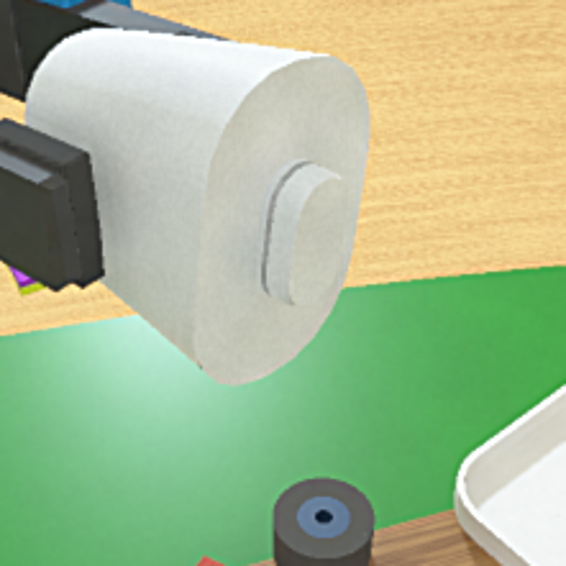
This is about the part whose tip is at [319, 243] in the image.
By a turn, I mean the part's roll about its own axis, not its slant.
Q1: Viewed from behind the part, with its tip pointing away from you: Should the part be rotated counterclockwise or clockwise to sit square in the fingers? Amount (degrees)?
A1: Clockwise, 11°
